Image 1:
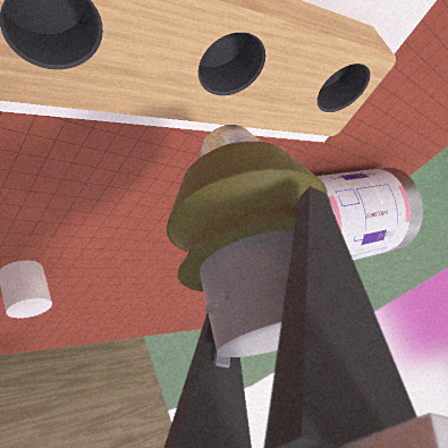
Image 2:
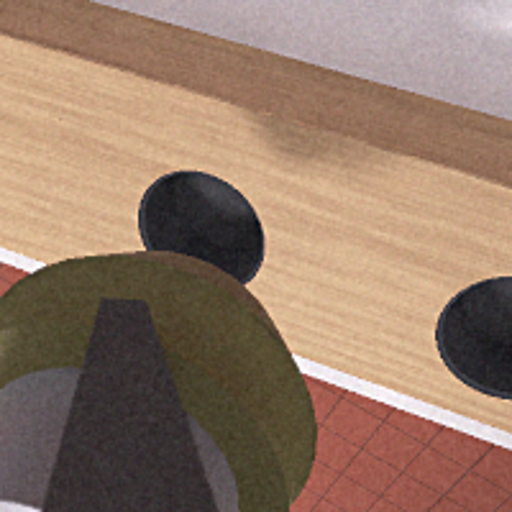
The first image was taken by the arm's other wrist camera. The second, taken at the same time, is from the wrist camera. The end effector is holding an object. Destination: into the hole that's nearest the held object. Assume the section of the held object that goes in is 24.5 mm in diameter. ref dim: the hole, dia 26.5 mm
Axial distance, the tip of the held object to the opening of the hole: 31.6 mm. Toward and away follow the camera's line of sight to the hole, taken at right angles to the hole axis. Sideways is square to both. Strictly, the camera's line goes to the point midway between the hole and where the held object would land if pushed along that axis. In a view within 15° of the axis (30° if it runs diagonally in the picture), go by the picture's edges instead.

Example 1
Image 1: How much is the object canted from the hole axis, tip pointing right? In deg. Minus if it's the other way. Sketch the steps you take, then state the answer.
Tip at [227, 141]
50 mm back along its center line: [261, 264]
If it were straight, that would be at [283, 255]
The difference has a component of 23.3 px left
At about 3.07 px/mm, that's 23.3 / 3.07 = 7.6 mm
Its tail end leans asin(7.6 / 50) = 9° that way, so its tip points right
=> +9
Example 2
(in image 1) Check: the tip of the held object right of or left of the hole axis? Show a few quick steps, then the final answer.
Tip at [227, 141], hole at [232, 66]
Gap along the axis ≈ 31.6 mm
Pushed straight in, it lands at [197, 81]
Its miss has a component of 38.0 px left
Scale that way ≈ 2.57 px/mm
Offset = 38.0 / 2.57 = 14.8 mm
=> left
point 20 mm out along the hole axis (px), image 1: [252, 102]
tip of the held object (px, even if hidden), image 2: [196, 306]
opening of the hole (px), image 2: [199, 234]
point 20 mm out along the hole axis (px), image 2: [159, 289]
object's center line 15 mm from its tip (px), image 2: [171, 353]
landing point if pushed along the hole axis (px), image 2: [260, 214]
